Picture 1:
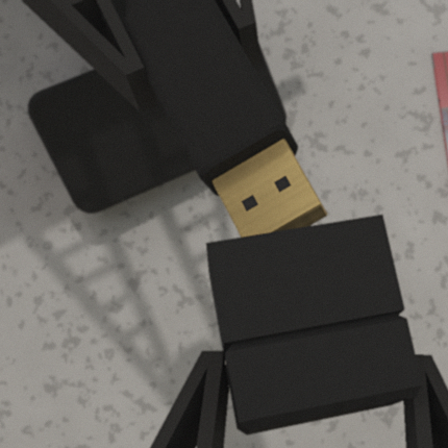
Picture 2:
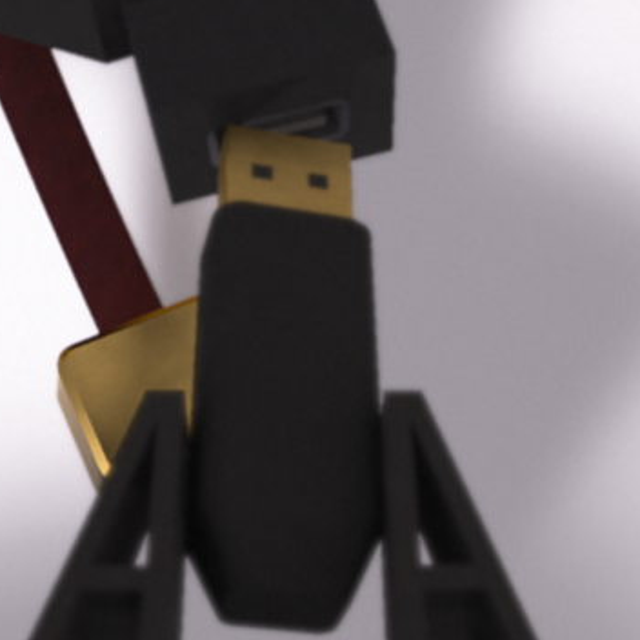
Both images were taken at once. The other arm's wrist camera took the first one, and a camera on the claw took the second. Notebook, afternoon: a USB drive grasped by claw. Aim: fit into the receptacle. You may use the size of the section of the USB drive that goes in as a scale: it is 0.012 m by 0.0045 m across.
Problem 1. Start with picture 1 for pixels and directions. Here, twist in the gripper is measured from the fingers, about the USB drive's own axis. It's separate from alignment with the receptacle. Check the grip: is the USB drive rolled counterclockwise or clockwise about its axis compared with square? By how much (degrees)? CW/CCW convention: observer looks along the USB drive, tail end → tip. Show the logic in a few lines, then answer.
Across its tip, its midline runs from [251, 253] to [325, 210]
Square in the fingers, that would run from [249, 249] to [326, 214]
So it's rolled about 13° clockwise
So: clockwise, 13°

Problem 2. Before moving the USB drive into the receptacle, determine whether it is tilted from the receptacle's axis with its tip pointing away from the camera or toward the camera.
toward

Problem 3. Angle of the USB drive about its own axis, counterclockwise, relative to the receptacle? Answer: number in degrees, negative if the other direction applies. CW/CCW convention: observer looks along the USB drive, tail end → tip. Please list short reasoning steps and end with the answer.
Across its tip, its midline runs from [251, 253] to [325, 210]
Matched to the receptacle, that would run from [249, 248] to [326, 215]
So it's rolled about 17° clockwise
So: -17

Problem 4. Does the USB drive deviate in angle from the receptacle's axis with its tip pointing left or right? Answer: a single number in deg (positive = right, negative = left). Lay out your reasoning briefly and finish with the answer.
Tip at [288, 231]
30 mm back along its center line: [201, 73]
If it were straight, that would be at [248, 39]
The difference has a component of 53.8 px left
At about 6.7 px/mm, that's 53.8 / 6.7 = 8.0 mm
Its tail end leans asin(8.0 / 30) = 15° that way, so its tip points right
So: 15
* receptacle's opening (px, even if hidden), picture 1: [291, 245]
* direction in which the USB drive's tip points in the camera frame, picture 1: [0.45, 0.83, -0.33]
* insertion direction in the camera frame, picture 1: [0.20, 0.96, -0.20]
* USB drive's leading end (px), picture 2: [284, 149]
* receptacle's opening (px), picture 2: [279, 132]
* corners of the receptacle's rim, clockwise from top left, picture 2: [215, 133], [340, 102], [340, 132], [220, 162]
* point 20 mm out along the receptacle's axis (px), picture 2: [336, 308]
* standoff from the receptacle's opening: 2.0 mm
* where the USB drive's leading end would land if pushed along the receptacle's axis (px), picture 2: [279, 133]
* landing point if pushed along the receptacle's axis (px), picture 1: [291, 245]
